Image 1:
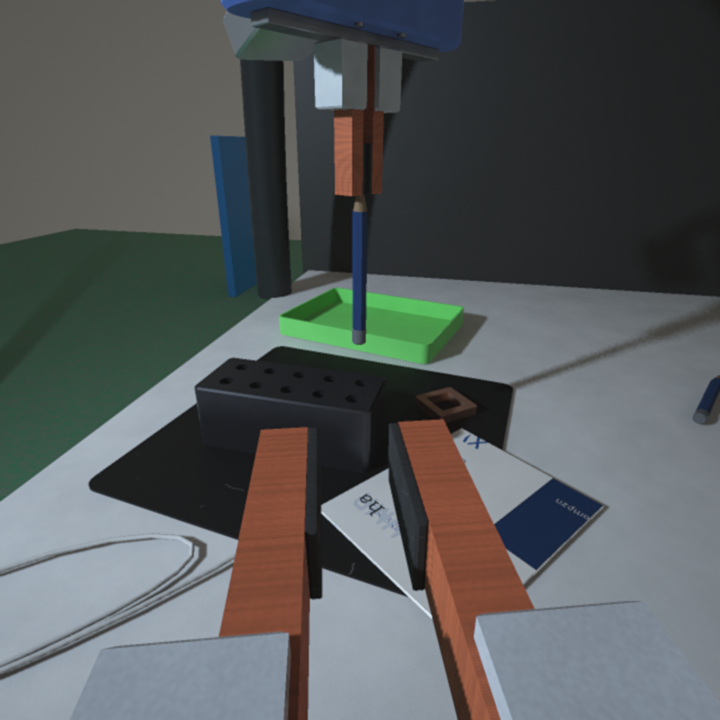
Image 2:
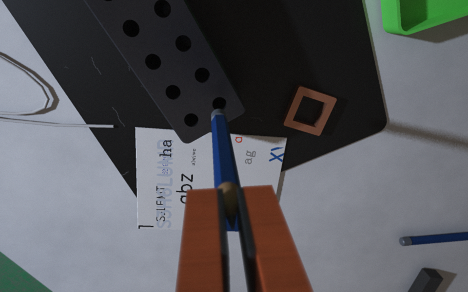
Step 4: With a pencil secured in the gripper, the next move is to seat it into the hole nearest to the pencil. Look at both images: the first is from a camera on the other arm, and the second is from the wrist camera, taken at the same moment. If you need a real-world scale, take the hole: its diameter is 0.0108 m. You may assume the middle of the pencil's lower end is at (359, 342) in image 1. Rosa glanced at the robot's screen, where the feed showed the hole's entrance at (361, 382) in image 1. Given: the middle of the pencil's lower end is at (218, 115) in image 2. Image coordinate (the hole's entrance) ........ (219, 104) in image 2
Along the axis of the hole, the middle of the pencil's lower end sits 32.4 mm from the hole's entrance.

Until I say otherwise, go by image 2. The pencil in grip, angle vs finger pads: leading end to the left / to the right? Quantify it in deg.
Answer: 0°
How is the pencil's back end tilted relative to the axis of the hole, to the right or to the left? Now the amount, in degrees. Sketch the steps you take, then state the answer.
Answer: Leading end at (218, 115)
50 mm back along its center line: (222, 147)
If it were straight, that would be at (222, 147)
The difference has a component of 0.0 px to the left
At about 2.06 px/mm, that's 0.0 / 2.06 = 0.0 mm
Its back end leans asin(0.0 / 50) = 0° that way
Final answer: 0°
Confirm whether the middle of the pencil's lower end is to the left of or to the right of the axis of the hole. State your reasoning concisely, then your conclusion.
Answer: Leading end at (218, 115), hole at (219, 104)
Gap along the axis ≈ 32.4 mm
Pushed straight in, it lands at (217, 102)
Its miss has a component of 2.2 px to the left
Scale that way ≈ 1.35 px/mm
Offset = 2.2 / 1.35 = 1.6 mm
Final answer: left
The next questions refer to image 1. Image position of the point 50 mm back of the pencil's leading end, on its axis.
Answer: (359, 273)
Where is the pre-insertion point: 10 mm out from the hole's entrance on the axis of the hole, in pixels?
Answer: (362, 370)
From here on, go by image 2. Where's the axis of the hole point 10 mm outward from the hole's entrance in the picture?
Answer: (220, 108)
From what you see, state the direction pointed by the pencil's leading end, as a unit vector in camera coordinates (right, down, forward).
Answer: [-0.08, -0.40, 0.91]
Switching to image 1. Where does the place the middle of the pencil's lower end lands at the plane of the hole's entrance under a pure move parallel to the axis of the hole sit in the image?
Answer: (358, 383)
